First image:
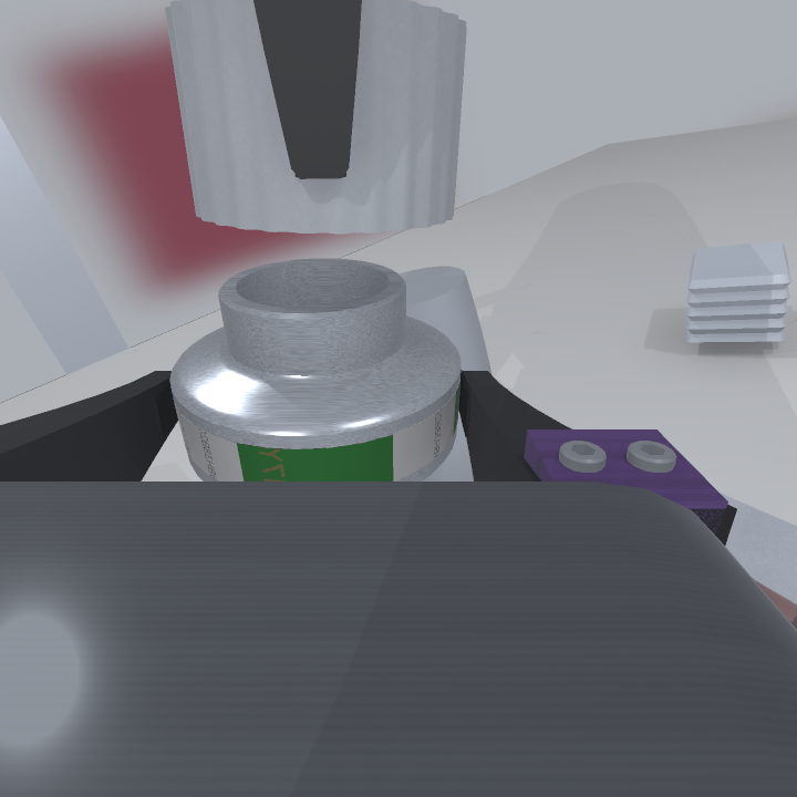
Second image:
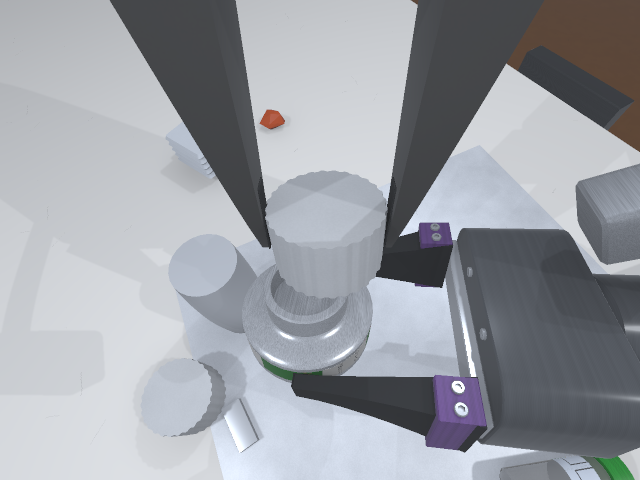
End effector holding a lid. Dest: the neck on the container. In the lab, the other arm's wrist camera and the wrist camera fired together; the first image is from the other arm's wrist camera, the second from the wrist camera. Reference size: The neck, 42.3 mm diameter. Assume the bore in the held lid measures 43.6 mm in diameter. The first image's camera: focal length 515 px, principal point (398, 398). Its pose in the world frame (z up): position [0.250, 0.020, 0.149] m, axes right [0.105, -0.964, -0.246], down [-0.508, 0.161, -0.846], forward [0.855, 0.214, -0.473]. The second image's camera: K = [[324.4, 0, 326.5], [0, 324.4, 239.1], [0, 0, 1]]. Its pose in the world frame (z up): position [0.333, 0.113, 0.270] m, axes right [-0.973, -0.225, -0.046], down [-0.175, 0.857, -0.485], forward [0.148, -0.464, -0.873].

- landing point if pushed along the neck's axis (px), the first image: (334, 296)
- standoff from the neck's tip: 17.2 mm
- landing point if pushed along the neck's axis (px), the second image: (328, 277)
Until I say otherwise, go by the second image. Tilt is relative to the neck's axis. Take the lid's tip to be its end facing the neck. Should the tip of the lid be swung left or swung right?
It should be swung left.
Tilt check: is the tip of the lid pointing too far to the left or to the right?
right
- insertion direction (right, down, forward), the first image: [0.00, 0.87, 0.50]
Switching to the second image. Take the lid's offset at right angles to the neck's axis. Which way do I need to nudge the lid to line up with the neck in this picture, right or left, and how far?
Left, 11.3 mm
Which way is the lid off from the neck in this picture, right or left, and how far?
Right, 11.3 mm
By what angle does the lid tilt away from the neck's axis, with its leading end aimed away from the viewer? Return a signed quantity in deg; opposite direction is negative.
-2
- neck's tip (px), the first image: (313, 281)
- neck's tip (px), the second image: (306, 284)
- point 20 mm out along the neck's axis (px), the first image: (306, 188)
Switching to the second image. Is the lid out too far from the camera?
Yes
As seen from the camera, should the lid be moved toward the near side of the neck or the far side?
near
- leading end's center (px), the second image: (328, 254)
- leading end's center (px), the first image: (328, 211)
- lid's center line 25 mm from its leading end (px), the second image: (326, 213)
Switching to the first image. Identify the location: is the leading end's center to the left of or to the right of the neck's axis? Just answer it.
right
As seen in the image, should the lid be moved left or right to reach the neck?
Left
